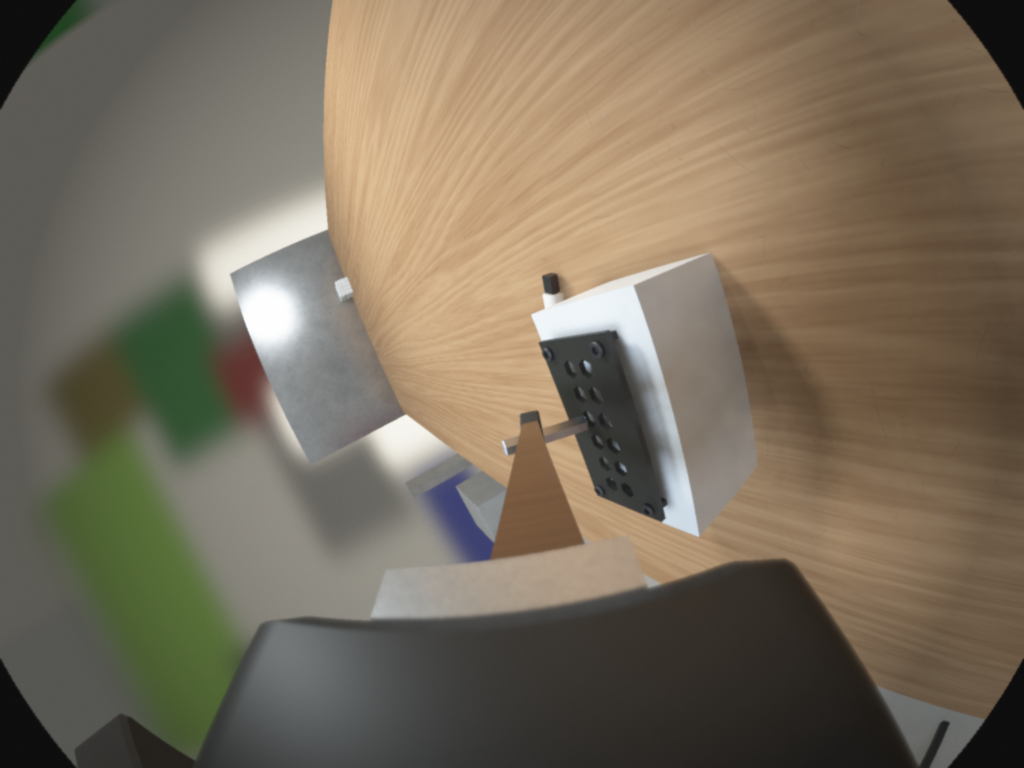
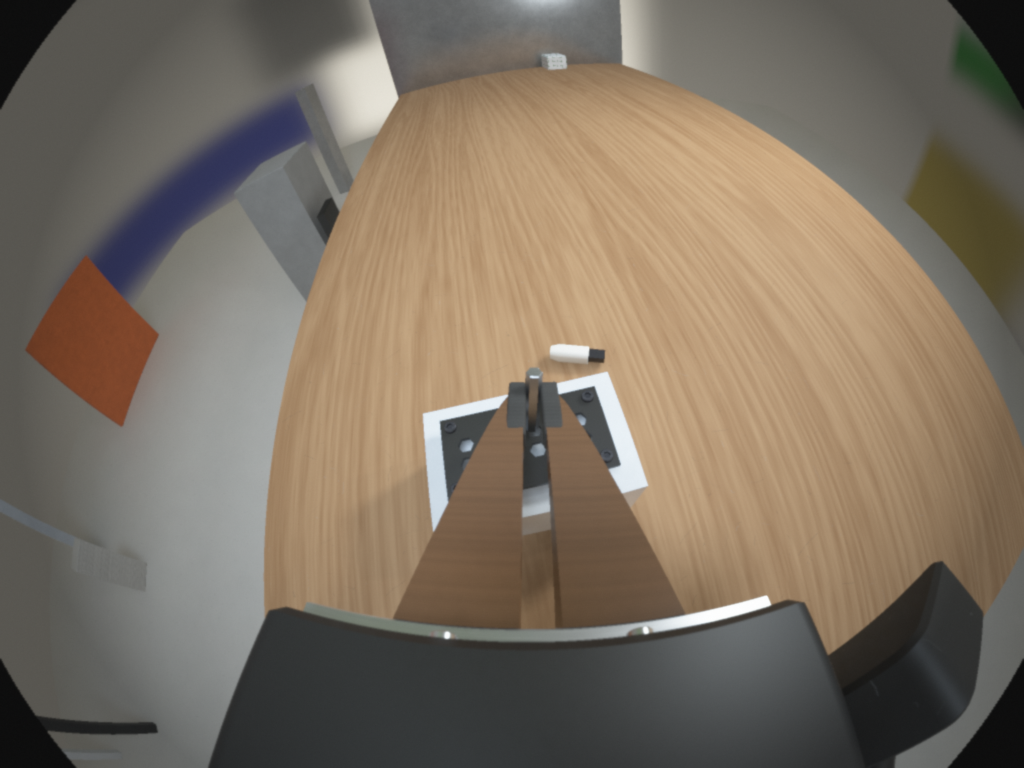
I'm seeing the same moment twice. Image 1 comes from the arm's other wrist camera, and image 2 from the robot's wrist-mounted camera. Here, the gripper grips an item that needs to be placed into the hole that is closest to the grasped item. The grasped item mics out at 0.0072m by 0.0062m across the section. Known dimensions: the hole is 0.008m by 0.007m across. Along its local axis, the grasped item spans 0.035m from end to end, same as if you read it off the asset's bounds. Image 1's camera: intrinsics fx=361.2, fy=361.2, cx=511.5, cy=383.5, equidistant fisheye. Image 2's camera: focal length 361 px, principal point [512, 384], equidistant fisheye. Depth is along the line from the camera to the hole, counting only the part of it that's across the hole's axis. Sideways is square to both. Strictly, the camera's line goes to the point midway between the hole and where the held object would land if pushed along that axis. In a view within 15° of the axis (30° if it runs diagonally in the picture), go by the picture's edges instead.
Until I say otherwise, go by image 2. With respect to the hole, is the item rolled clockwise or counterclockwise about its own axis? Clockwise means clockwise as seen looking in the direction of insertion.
Clockwise

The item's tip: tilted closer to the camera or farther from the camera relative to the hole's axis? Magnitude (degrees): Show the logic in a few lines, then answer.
Tip at [531, 427]
30 mm back along its center line: [533, 381]
If it were straight, that would be at [524, 396]
The difference has a component of 14.1 px farther from the camera
At about 2.08 px/mm, that's 14.1 / 2.08 = 6.8 mm
Its rear end leans asin(6.8 / 30) = 13° that way, so its tip points closer to the camera
Final answer: 13° closer
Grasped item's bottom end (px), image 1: [585, 422]
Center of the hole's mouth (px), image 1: [588, 419]
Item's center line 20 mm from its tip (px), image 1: [540, 437]
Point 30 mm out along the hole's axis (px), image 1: [531, 456]
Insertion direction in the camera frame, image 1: [0.82, -0.43, 0.38]
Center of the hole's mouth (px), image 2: [533, 429]
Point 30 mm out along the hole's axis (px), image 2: [527, 399]
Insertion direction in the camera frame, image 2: [0.14, 0.52, 0.84]
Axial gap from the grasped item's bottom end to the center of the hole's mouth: 1.9 mm
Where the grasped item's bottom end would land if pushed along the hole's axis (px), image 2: [531, 428]
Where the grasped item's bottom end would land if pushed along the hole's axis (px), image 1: [588, 420]
